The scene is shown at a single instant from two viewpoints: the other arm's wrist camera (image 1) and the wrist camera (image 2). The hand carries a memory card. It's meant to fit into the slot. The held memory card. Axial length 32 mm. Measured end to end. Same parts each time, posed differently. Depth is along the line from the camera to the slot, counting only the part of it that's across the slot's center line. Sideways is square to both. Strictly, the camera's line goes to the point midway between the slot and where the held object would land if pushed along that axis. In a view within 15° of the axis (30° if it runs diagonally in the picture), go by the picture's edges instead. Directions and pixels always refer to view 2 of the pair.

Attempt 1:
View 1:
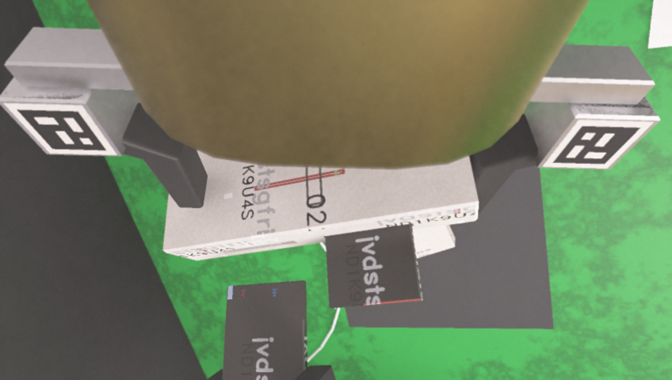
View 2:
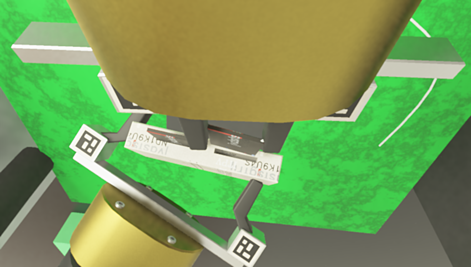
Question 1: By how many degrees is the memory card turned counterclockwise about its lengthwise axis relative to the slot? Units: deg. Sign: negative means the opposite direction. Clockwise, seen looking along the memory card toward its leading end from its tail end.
-3
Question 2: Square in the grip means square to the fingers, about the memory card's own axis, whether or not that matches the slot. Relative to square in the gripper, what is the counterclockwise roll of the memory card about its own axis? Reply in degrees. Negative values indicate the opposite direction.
-13

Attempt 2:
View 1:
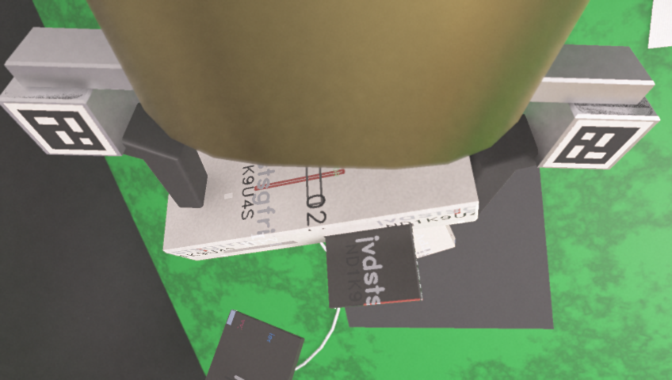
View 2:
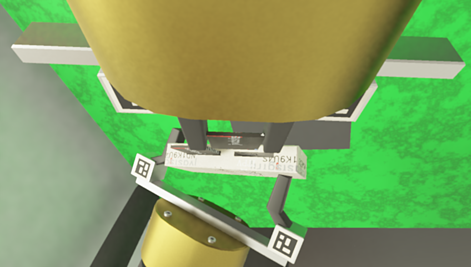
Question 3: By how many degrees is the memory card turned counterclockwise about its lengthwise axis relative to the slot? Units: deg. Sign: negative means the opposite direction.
+3
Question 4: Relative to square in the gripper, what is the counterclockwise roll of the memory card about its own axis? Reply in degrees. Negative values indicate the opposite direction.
0

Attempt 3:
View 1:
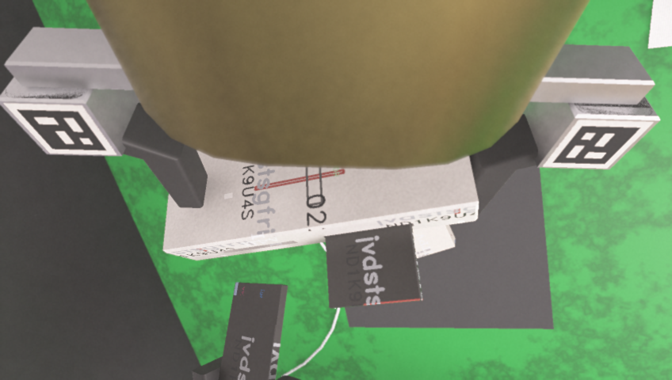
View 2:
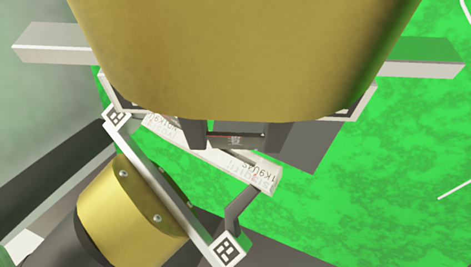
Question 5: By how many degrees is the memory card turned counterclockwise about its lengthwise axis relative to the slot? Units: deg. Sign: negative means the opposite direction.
+26
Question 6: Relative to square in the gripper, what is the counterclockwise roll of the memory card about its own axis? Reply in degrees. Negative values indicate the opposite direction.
0

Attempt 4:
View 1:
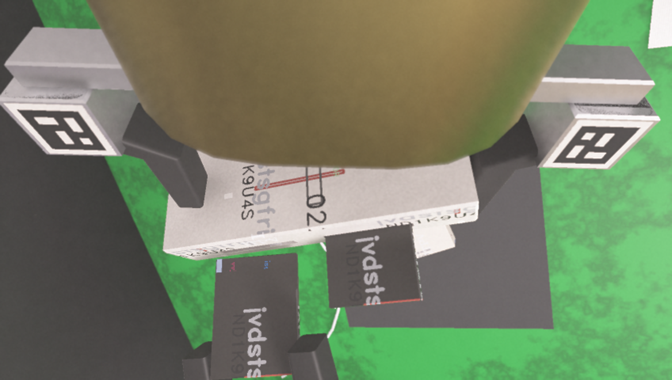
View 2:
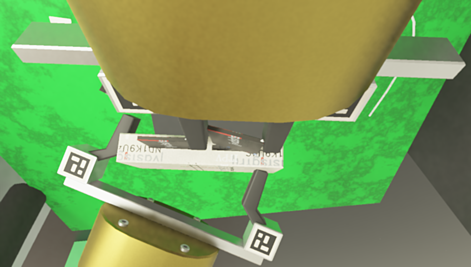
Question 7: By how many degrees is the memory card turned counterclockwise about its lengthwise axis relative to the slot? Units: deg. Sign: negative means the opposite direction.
-13
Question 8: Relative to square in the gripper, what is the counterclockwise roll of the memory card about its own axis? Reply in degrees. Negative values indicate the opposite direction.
-13

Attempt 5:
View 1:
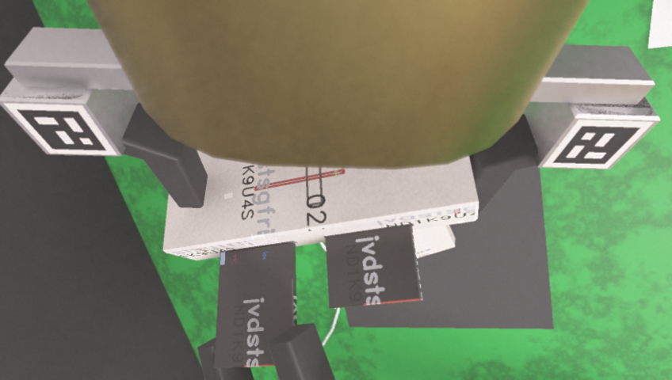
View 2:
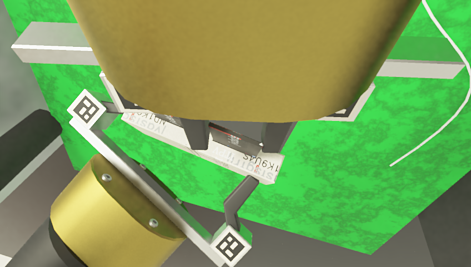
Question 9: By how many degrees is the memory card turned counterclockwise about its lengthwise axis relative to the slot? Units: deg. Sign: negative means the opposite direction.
0
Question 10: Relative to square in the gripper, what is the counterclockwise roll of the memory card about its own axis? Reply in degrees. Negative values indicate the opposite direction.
-20
